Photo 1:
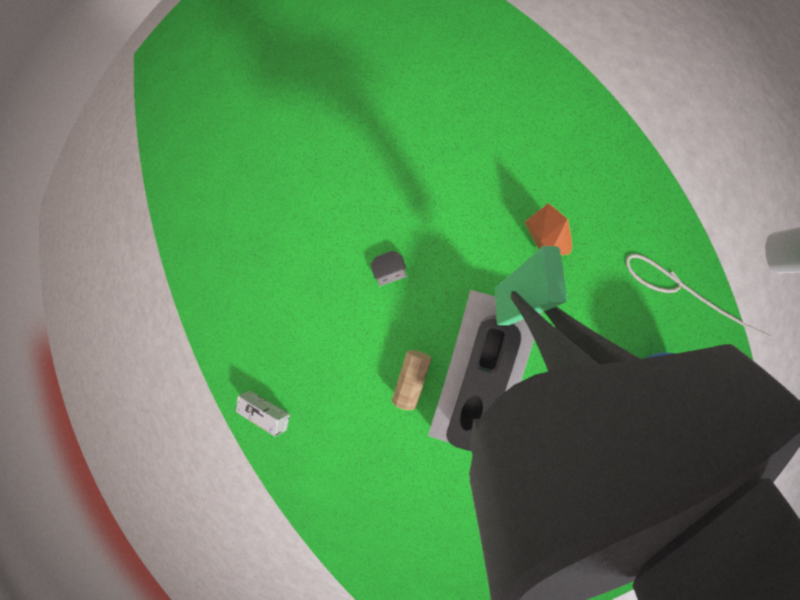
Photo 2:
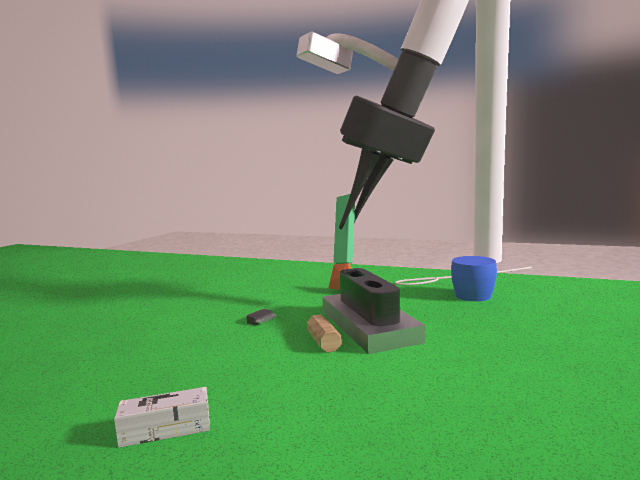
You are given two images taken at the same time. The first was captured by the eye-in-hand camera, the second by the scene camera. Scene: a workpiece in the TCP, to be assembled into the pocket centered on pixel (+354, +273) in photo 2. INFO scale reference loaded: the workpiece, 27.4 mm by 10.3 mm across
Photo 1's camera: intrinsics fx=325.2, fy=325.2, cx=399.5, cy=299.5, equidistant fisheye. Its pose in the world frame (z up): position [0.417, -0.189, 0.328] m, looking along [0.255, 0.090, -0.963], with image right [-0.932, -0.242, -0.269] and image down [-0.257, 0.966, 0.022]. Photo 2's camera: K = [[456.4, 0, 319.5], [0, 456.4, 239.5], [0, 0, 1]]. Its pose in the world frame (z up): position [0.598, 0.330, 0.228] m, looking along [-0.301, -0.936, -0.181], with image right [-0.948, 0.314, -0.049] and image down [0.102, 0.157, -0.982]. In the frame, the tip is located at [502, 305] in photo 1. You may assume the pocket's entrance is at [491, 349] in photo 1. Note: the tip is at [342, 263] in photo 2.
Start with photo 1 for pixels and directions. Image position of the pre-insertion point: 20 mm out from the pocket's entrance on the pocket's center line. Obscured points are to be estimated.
[491, 354]
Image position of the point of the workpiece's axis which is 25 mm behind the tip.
[513, 298]
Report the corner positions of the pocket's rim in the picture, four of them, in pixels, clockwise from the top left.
[488, 327], [506, 332], [494, 371], [477, 366]
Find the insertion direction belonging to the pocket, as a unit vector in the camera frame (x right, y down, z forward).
[0.27, -0.02, 0.96]
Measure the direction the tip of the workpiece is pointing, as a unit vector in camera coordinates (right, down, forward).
[0.01, 0.19, 0.98]
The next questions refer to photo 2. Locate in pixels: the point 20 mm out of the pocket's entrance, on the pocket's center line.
[353, 256]
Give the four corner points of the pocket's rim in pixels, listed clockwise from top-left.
[344, 270], [354, 269], [364, 275], [354, 276]
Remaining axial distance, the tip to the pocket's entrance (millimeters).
4.9 mm
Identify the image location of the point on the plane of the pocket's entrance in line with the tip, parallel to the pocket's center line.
[342, 267]
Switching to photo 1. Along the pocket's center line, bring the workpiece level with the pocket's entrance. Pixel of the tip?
[502, 305]
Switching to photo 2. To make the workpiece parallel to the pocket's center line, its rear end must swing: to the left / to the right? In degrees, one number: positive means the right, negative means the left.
-4.6
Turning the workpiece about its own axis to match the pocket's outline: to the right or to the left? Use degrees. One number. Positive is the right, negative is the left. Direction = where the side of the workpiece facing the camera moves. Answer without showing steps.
-17.5
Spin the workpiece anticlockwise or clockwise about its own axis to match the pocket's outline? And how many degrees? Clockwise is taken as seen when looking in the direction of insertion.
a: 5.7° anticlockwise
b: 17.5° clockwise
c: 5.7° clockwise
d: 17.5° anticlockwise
b
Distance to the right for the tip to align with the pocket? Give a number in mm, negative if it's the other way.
+13.3
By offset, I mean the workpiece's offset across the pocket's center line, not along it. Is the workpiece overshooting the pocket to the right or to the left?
left
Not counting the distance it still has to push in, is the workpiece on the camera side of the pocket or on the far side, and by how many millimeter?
On the far side, 30.2 mm.
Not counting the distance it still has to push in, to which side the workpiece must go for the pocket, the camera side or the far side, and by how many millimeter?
To the camera side, 30.2 mm.
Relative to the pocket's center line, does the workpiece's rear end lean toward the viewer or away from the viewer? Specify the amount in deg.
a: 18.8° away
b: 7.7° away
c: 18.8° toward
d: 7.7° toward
a
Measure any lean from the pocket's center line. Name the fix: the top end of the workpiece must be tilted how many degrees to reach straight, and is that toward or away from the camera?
18.8 degrees toward the camera
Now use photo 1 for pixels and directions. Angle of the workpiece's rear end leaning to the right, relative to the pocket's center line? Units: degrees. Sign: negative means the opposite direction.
+14.7
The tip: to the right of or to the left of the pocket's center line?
Right
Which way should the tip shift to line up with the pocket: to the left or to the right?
Left
